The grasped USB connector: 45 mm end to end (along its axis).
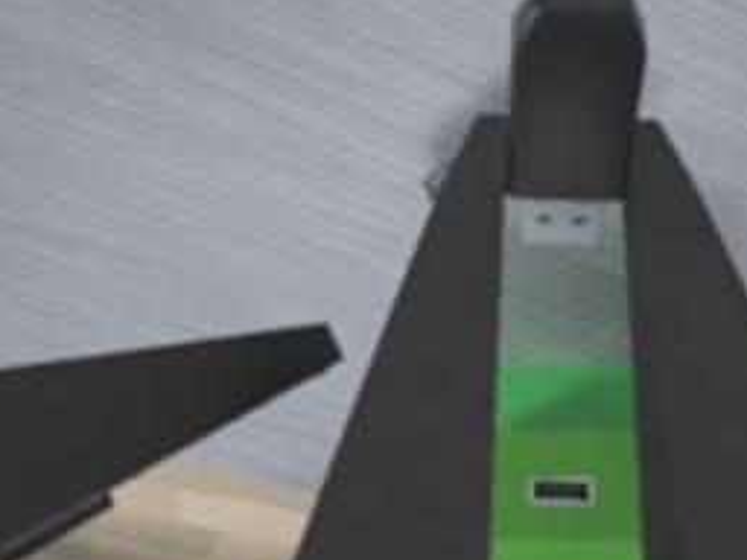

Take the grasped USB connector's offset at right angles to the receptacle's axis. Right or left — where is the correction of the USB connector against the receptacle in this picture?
Left

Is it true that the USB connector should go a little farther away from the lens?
Yes

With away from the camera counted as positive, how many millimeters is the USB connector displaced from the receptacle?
-2 mm

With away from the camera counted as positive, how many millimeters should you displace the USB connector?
2 mm

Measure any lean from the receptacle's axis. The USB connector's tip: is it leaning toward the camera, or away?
away

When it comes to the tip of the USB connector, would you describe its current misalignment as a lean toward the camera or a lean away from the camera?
Away

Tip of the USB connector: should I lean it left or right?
Right.
